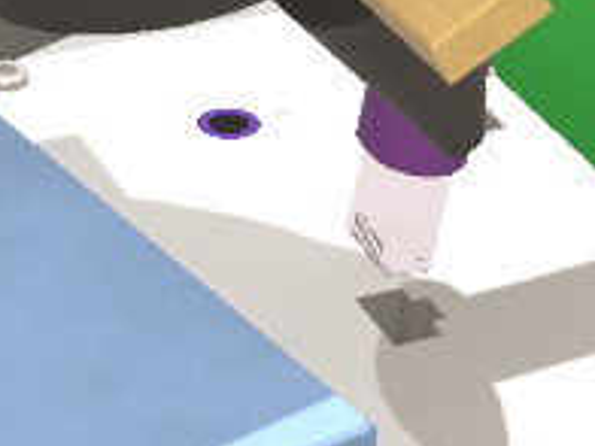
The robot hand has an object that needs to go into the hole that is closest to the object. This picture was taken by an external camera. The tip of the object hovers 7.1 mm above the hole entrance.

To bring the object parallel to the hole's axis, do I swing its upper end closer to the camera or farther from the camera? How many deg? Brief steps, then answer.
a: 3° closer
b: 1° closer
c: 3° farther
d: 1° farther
Leading end at (386, 251)
10 mm back along its center line: (402, 184)
If it were straight, that would be at (390, 185)
The difference has a component of 2.6 px farther from the camera
At about 4.01 px/mm, that's 2.6 / 4.01 = 0.6 mm
Its upper end leans asin(0.6 / 10) = 3° that way, so its leading end points closer to the camera
So: a
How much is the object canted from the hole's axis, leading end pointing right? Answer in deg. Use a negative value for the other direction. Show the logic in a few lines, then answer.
Leading end at (386, 251)
10 mm back along its center line: (402, 184)
If it were straight, that would be at (390, 185)
The difference has a component of 11.6 px right
At about 7.88 px/mm, that's 11.6 / 7.88 = 1.5 mm
Its upper end leans asin(1.5 / 10) = 9° that way, so its leading end points left
So: -9
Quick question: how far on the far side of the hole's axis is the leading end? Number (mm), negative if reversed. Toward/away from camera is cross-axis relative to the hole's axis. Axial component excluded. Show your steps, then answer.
Leading end at (386, 251), hole at (398, 316)
Gap along the axis ≈ 7.1 mm
Pushed straight in, it lands at (383, 298)
Its miss has a component of 17.3 px farther from the camera
Scale that way ≈ 4.24 px/mm
Offset = 17.3 / 4.24 = 4.1 mm
So: 4.1
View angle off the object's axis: 62°
